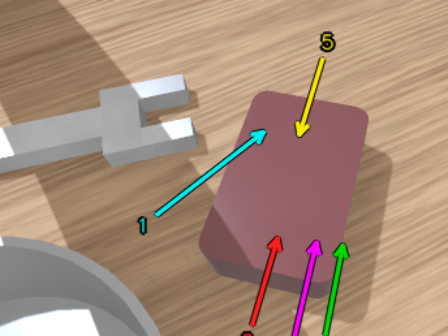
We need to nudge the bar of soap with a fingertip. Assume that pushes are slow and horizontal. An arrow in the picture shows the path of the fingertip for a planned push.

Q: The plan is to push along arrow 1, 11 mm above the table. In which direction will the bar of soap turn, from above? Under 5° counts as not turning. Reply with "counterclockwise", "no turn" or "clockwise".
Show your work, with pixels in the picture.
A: The push goes from [156, 214] to [263, 132].
In the picture, it goes mostly right.
The center of mass is at [291, 189].
The push's line passes above the center of mass.
Pushing right, above the center of mass, turns it clockwise.
Answer: clockwise
